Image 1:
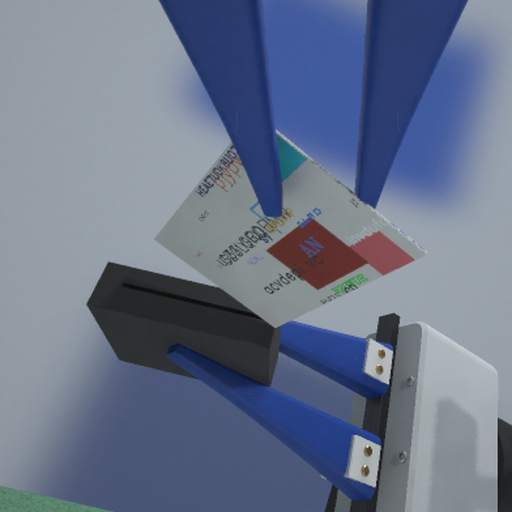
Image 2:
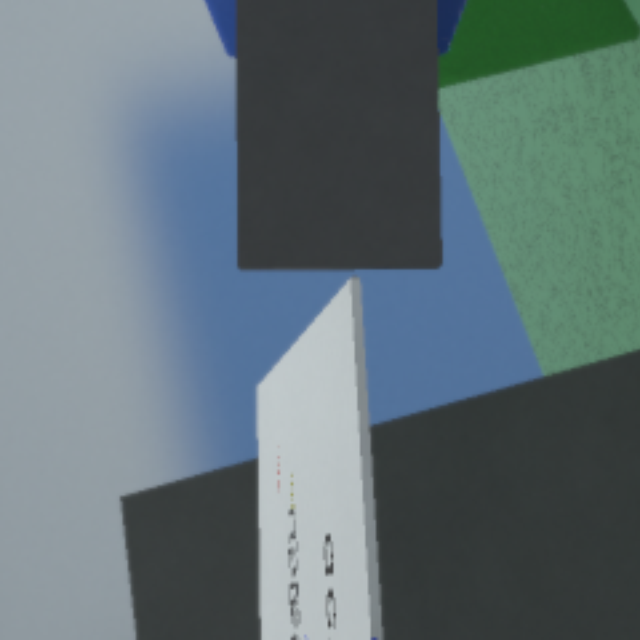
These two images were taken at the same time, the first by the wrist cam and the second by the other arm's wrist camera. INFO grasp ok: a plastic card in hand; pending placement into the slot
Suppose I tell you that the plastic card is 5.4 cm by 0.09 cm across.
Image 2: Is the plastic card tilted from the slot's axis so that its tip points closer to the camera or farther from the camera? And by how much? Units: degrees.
farther, 25.8 degrees
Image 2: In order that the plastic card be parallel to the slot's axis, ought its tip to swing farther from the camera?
no
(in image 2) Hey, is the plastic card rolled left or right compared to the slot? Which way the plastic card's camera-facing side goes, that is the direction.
right
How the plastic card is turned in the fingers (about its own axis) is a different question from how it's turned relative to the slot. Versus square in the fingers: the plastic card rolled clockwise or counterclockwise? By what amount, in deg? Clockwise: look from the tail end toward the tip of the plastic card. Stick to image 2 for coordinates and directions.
clockwise, 28.9 degrees
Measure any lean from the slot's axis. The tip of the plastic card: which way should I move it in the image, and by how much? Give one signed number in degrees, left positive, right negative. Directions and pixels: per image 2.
-1.7°
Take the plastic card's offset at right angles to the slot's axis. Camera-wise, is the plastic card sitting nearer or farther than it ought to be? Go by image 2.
nearer
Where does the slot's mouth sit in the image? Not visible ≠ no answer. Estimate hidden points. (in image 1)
(192, 301)
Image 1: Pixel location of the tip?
(216, 283)
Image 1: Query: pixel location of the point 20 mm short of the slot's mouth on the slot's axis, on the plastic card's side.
(186, 276)
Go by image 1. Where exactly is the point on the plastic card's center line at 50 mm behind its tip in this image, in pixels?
(277, 236)
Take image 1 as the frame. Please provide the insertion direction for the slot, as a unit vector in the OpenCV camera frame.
[-0.10, 0.61, 0.79]
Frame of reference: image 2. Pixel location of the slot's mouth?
(328, 214)
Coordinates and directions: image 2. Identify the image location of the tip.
(299, 340)
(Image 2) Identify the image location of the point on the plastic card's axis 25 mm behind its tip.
(308, 607)
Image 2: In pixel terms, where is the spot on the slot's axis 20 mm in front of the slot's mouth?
(330, 389)
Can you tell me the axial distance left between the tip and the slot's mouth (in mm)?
12.1 mm
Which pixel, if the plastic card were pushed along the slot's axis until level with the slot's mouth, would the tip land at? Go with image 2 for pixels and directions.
(297, 227)
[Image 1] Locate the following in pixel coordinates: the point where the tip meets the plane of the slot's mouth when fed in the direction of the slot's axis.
(218, 298)
